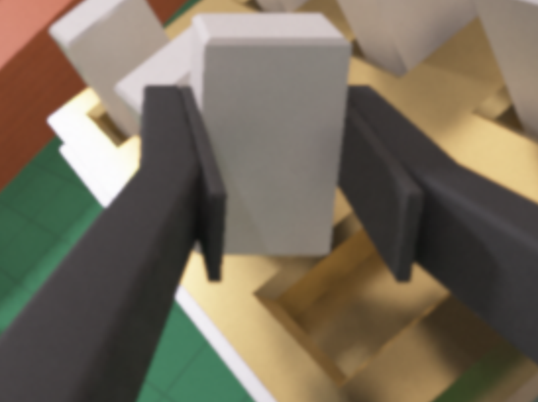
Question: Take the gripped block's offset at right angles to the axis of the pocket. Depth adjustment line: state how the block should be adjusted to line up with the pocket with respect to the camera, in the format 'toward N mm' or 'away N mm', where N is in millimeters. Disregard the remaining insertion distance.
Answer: toward 9 mm
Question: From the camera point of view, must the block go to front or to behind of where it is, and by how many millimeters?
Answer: To front, 9 mm
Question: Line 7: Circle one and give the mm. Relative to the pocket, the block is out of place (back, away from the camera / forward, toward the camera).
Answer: Back, away from the camera, 9 mm
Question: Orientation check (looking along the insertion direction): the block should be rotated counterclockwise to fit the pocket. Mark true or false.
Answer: True
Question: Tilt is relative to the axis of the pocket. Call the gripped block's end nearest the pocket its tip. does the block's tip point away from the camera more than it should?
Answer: no
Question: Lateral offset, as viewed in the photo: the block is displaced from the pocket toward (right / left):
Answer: Left
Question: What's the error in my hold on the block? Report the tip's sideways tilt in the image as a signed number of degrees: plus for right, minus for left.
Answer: -32°
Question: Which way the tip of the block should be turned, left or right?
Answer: It should be turned to the right.
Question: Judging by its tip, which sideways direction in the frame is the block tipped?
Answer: Left
